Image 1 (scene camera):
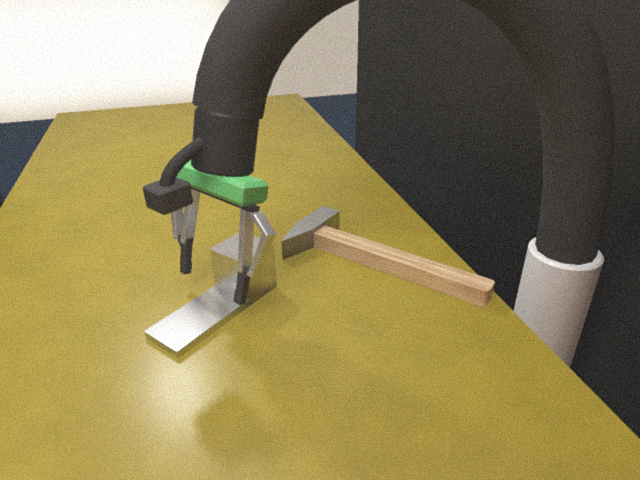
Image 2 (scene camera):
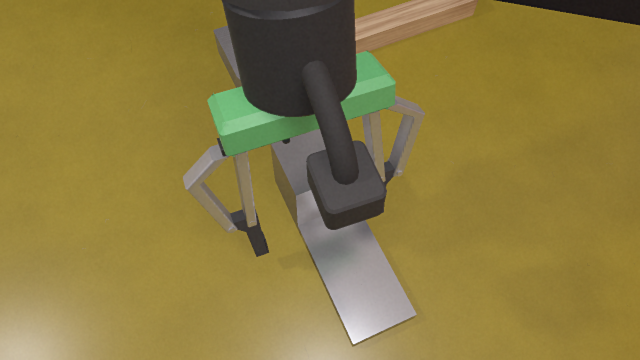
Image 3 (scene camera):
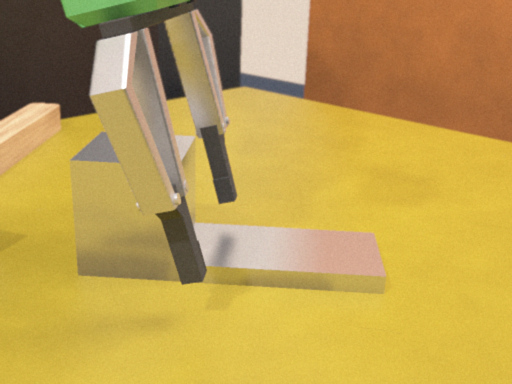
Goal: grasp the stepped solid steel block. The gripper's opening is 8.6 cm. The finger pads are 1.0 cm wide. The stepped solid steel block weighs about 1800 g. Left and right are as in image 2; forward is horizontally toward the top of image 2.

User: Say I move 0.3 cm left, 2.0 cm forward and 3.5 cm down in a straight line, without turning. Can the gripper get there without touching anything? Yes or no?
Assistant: No
